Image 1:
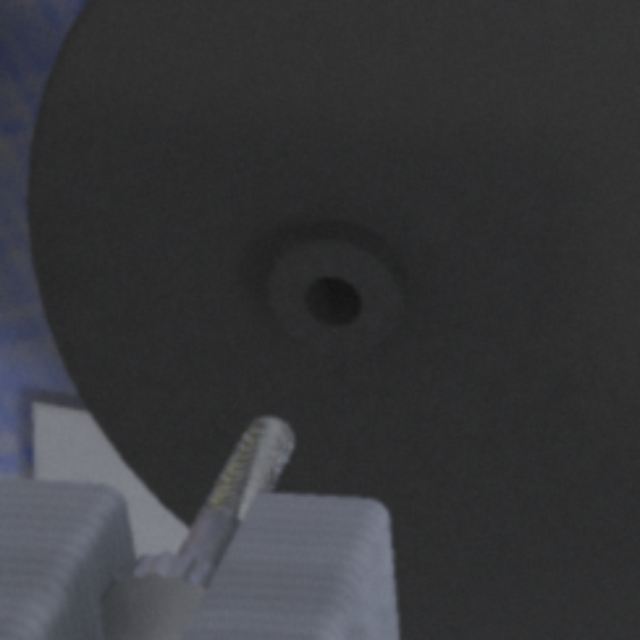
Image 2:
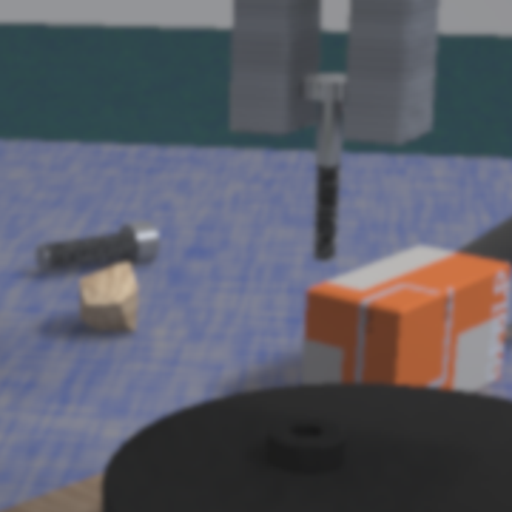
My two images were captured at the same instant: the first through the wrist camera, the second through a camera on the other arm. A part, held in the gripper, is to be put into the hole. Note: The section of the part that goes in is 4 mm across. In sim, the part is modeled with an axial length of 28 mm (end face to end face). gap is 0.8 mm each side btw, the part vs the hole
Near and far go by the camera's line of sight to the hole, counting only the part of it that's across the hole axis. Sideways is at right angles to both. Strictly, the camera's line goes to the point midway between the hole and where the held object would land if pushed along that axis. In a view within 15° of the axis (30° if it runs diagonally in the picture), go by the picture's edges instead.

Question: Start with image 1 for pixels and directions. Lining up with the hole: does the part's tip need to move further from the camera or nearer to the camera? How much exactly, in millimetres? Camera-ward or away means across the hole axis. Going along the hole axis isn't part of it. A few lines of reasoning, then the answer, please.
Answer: Image 1: tip at (271, 436), hole at (333, 301)
Image 2: tip at (324, 258), hole at (306, 430)
Let g be the gap along the axis, d the offset away from image 1's camera, and s the offset to the right in image 1
s ≈ -0.3 mm
In image 1 it looks 12.5 mm out along the axis: 0.5 g + 0.87 d = 12.5
In image 2 it looks 27.5 mm out along the axis: 0.93 g - 0.26 d - 0.26 s = 27.5
Solving: g = 28.9 mm, d = -2.2 mm
=> Further, 2.2 mm
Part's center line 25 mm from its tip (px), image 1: (181, 602)
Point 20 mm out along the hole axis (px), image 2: (312, 315)
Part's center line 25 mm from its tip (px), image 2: (331, 100)
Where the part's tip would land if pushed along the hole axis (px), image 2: (315, 427)
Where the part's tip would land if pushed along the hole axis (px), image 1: (338, 282)
